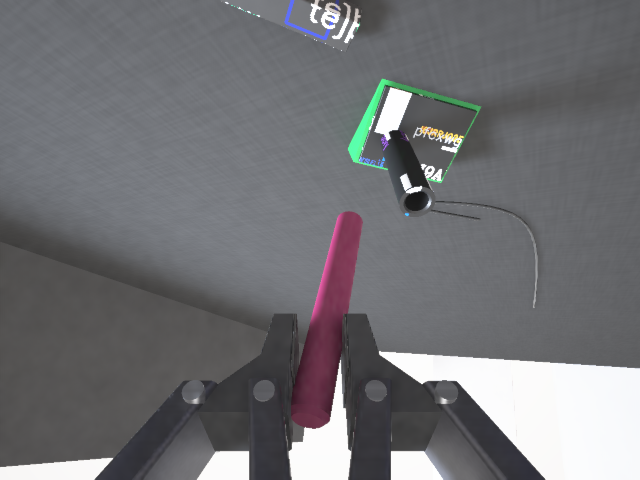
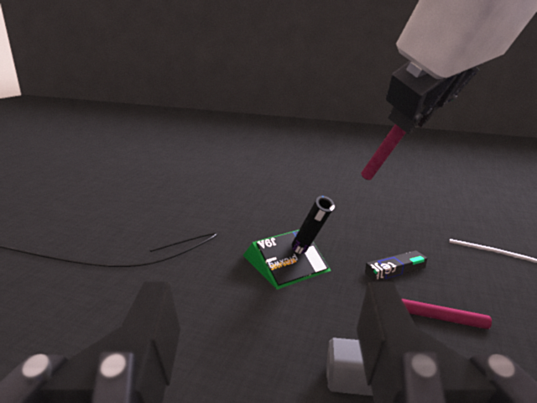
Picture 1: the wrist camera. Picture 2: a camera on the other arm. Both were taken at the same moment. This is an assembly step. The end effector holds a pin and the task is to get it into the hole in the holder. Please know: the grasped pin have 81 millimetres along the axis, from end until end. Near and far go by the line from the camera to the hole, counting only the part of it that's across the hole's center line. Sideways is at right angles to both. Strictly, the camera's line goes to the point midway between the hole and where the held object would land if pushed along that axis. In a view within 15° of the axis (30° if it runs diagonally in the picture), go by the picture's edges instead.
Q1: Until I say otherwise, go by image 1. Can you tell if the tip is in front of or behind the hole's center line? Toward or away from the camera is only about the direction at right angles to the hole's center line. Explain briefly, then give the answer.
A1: Image 1: tip at [350, 220], hole at [417, 202]
Image 2: tip at [365, 176], hole at [325, 203]
Let g be the gap along the axis, d the offset away from image 1's camera, and s the offset to the right in image 1
s ≈ -29.6 mm
In image 1 it looks -3.3 mm out along the axis: 0.58 g + 0.81 d + 0.12 s = -3.3
In image 2 it looks 17.8 mm across the axis (right is positive): -1.0 d - 0.05 s = 17.8
Solving: g = 23.2 mm, d = -16.3 mm
So: In front

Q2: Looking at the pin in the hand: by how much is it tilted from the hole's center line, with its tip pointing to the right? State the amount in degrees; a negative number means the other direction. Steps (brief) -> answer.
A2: Tip at [350, 220]
50 mm back along its center line: [329, 317]
If it were straight, that would be at [361, 317]
The difference has a component of 30.5 px to the left
At about 3.3 px/mm, that's 30.5 / 3.3 = 9.2 mm
Its tail end leans asin(9.2 / 50) = 11° that way, so its tip points to the right
So: 11

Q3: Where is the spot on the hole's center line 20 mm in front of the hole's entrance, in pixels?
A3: [427, 227]

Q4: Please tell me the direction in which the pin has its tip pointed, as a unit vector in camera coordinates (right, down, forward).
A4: [0.19, -0.63, 0.76]

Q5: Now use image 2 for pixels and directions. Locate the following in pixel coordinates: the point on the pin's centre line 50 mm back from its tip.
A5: [399, 129]

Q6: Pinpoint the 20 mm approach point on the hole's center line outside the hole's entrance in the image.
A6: [334, 188]

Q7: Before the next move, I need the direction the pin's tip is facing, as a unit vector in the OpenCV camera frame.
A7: [-0.38, 0.70, 0.60]

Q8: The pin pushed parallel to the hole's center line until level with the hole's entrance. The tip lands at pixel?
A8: [353, 194]

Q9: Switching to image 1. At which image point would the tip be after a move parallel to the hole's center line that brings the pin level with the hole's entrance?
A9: [346, 190]

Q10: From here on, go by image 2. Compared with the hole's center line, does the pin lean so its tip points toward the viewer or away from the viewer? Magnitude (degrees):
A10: Toward, 11°

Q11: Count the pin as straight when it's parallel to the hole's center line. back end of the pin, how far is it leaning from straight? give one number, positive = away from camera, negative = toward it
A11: +11°
